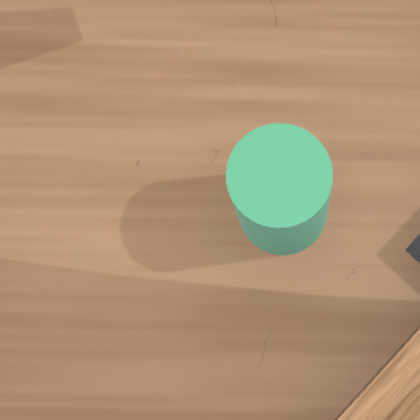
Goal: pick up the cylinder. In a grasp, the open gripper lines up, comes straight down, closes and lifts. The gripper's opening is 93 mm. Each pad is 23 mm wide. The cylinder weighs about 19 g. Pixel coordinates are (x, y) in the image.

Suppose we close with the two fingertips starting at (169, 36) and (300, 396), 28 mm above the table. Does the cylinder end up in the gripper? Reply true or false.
true
